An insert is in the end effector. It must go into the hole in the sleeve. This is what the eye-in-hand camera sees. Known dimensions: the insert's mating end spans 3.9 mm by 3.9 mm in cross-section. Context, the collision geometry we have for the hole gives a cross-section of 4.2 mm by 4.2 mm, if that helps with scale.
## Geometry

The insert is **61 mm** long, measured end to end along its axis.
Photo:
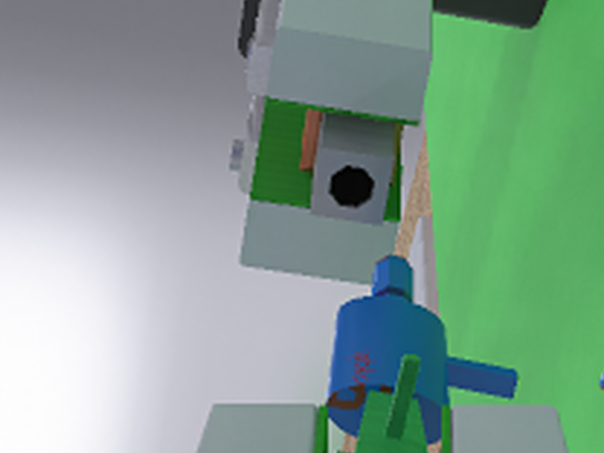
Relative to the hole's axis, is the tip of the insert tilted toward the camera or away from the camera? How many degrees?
away, 3°
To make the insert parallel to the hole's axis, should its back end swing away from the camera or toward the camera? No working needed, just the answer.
away
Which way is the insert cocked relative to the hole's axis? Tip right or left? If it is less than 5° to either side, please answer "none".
none
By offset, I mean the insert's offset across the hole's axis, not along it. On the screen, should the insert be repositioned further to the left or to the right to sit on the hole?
It should be repositioned further to the left.
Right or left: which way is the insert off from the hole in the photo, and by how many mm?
Right, 4 mm
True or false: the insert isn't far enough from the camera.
False
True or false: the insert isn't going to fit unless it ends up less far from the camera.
True
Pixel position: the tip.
(393, 272)
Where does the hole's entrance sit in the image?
(351, 187)
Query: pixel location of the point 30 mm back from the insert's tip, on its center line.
(388, 407)
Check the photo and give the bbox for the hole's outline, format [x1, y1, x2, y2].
[330, 167, 372, 206]
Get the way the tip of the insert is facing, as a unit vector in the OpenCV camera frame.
[0.00, -0.29, 0.96]
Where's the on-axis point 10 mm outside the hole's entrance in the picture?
(350, 226)
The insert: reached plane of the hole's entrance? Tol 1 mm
no
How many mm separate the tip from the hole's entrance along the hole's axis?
3 mm
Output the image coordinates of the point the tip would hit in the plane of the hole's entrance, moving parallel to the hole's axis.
(393, 258)
